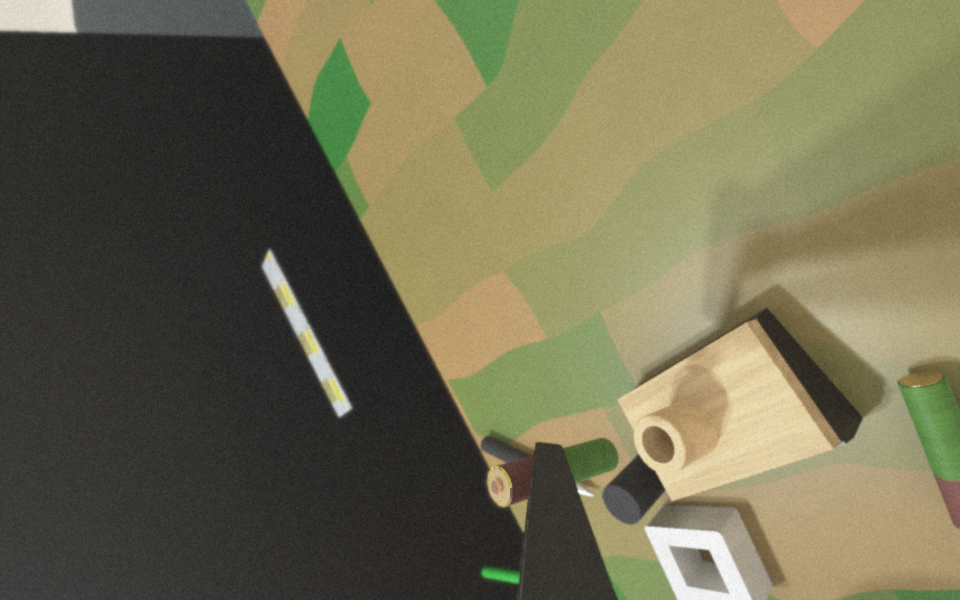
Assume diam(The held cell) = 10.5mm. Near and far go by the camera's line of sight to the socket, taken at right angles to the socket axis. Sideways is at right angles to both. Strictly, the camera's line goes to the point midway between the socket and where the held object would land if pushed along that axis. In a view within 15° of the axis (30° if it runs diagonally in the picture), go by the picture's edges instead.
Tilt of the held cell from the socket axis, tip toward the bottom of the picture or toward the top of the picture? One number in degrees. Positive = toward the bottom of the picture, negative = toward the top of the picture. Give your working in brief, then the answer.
Tip at (605, 454)
30 mm back along its center line: (537, 475)
If it were straight, that would be at (535, 486)
The difference has a component of 9.1 px toward the top of the picture
At about 3.77 px/mm, that's 9.1 / 3.77 = 2.4 mm
Its tail end leans asin(2.4 / 30) = 5° that way, so its tip points toward the bottom of the picture
Final answer: 5
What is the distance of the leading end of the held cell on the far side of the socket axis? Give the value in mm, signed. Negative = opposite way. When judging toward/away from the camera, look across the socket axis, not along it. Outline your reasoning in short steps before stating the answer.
Tip at (605, 454), socket at (657, 444)
Gap along the axis ≈ 19.6 mm
Pushed straight in, it lands at (644, 436)
Its miss has a component of 8.2 px further from the camera
Scale that way ≈ 2.24 px/mm
Offset = 8.2 / 2.24 = 3.7 mm
Final answer: 3.7
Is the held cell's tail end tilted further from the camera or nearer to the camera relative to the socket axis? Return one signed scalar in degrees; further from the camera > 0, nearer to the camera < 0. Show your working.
If it were straight, the held cell would be seen about 47° from end-on
It's seen about 42° from end-on
Its tail end leans 47 - 42 = 5° nearer to the camera, so its tip points further from the camera
Final answer: -5
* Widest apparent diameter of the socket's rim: 41 px
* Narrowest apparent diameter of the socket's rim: 29 px
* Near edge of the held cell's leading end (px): (616, 449)
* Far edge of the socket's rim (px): (644, 450)
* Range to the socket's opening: 18.2 cm
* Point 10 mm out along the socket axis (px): (638, 453)
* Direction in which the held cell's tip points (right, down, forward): [0.80, -0.01, 0.61]
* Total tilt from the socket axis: 7°
